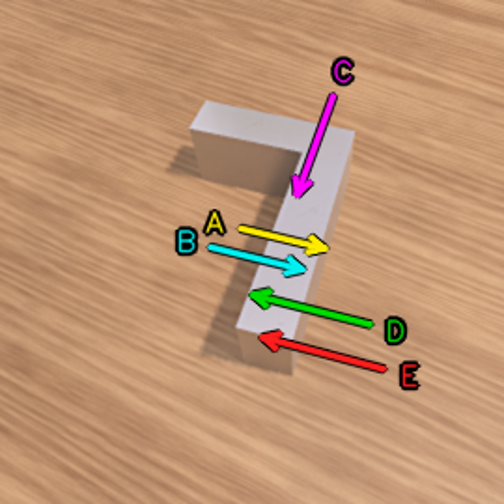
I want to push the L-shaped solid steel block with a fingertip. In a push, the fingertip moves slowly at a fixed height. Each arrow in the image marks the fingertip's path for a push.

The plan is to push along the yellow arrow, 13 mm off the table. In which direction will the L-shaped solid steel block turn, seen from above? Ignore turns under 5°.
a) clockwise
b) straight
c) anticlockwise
c

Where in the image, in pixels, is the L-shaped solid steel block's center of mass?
(286, 207)

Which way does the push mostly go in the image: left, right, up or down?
right

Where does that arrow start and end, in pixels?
From (240, 228) to (324, 248)
